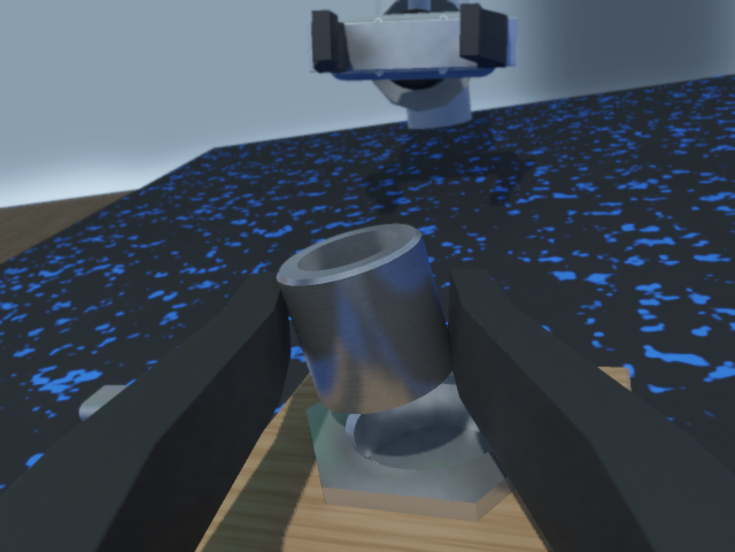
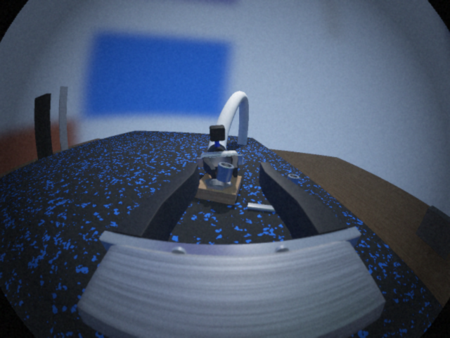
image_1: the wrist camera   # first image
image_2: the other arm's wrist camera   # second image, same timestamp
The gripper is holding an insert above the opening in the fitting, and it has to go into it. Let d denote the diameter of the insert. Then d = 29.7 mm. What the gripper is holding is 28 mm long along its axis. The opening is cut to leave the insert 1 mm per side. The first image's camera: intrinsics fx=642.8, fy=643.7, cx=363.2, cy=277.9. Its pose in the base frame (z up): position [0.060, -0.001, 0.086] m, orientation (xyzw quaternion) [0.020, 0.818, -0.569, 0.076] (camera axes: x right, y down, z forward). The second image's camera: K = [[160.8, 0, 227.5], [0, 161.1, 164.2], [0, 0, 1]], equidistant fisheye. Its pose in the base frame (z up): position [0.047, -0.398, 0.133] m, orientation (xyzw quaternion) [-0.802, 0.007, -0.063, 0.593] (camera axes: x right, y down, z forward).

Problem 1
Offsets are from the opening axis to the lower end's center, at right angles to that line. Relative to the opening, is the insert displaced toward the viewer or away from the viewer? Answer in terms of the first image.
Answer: Away from the viewer
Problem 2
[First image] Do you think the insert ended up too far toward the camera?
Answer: No
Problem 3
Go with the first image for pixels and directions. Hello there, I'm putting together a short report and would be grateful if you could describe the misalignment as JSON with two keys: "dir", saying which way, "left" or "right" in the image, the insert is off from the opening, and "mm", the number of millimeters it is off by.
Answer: {"dir": "left", "mm": 7}
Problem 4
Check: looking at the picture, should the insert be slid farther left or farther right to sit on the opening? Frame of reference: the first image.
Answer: Farther right
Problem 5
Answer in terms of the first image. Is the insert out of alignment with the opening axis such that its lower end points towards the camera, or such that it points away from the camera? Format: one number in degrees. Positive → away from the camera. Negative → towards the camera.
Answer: -1.6
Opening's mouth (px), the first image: (428, 416)
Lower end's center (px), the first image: (386, 373)
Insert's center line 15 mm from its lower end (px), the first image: (365, 309)
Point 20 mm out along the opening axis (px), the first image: (416, 330)
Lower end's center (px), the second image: (222, 178)
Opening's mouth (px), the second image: (218, 182)
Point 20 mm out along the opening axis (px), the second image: (219, 172)
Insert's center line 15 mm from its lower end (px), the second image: (224, 171)
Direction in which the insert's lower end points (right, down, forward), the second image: [-0.23, 0.93, 0.29]
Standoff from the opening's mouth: 9 mm
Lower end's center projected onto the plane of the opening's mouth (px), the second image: (222, 183)
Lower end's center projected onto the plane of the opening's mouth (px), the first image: (391, 410)
